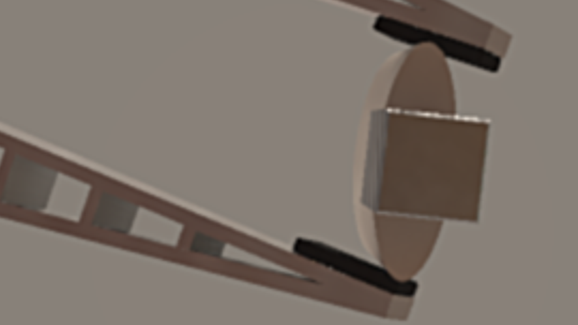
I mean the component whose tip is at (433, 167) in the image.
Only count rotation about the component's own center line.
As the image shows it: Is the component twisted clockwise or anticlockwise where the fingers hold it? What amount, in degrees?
14 degrees anticlockwise

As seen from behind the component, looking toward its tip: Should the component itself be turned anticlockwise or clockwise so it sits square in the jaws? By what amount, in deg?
14 degrees anticlockwise

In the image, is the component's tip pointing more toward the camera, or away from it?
Toward

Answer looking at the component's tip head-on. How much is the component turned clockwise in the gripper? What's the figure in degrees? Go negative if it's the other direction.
-14
